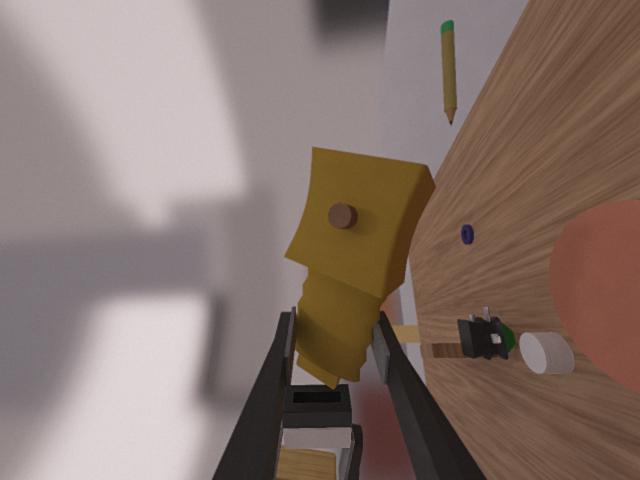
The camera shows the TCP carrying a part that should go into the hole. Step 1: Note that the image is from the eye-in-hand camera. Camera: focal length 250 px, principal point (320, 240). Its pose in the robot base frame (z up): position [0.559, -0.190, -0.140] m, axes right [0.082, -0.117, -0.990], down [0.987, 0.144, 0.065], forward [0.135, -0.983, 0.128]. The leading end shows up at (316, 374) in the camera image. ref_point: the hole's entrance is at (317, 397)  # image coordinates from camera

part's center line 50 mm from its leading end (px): (348, 267)
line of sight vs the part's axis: 54°
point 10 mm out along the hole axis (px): (316, 379)
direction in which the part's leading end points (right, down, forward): [-0.26, 0.95, 0.14]
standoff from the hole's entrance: 12.8 mm
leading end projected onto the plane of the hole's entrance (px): (316, 397)
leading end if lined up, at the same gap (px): (316, 374)

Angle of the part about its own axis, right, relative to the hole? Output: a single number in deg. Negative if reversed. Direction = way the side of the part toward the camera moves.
-32

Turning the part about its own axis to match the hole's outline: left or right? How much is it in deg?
right, 32°

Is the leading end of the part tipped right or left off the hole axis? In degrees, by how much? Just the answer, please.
left, 16°

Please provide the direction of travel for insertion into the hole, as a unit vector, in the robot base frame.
[0.98, -0.17, 0.10]

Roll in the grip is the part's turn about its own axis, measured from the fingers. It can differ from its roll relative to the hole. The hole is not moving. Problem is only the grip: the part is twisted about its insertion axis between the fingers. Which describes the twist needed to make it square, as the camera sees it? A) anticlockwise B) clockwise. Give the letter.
A

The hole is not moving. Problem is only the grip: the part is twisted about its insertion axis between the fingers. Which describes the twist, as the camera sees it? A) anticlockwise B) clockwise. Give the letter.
B

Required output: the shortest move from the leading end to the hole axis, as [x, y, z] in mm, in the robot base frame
[0.0, 0.0, -0.2]

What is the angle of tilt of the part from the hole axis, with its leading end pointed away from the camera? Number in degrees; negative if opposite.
-9

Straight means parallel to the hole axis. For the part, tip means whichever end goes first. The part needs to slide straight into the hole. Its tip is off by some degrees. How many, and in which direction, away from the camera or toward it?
9 degrees, toward the camera.
